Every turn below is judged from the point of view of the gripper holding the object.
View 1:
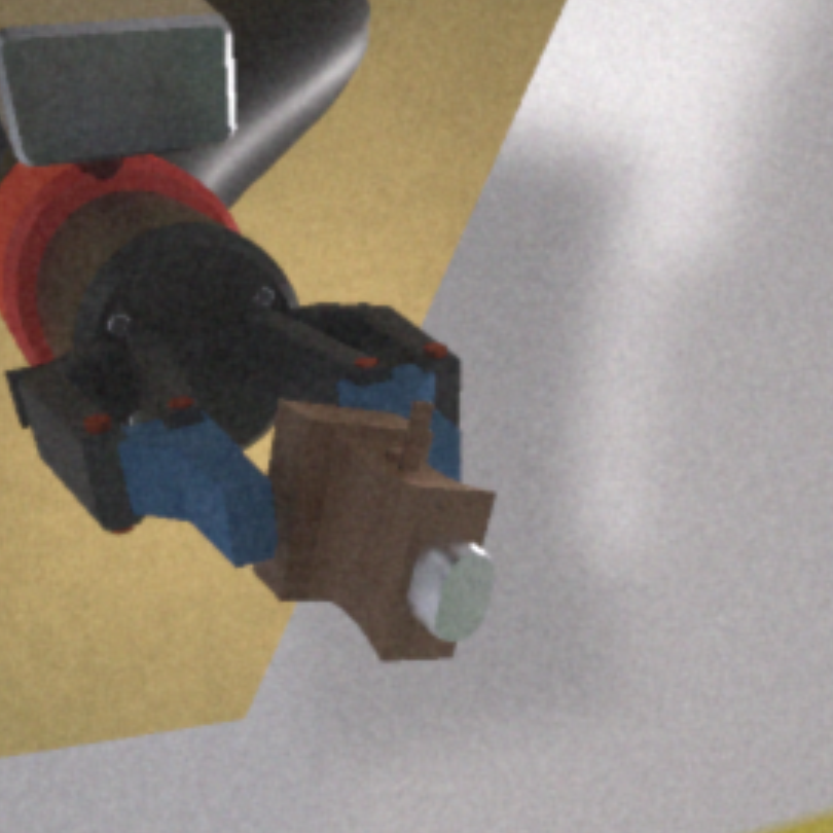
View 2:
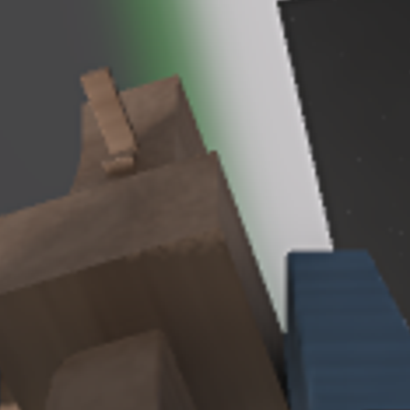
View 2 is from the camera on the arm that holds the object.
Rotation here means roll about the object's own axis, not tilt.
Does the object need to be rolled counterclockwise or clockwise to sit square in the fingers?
clockwise
